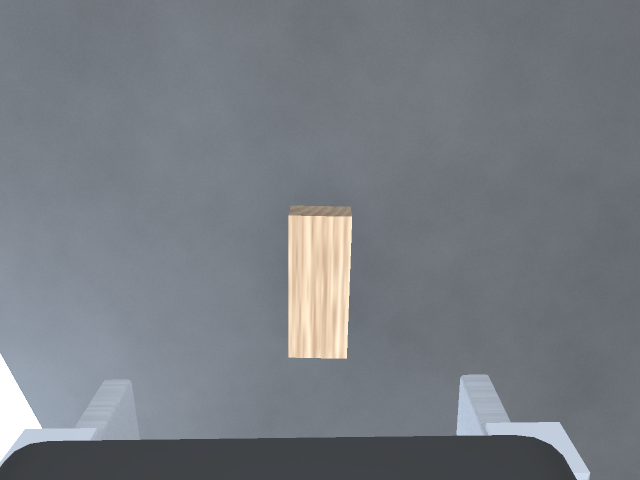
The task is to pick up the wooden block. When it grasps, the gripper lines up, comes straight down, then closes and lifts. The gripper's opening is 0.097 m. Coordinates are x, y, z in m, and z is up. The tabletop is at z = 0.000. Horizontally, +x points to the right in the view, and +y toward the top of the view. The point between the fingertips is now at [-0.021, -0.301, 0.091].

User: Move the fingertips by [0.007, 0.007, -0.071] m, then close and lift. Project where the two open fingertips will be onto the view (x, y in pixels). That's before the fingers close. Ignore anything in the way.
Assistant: [203, 291] and [439, 288]

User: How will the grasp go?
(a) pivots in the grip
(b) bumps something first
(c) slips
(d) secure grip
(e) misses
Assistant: e
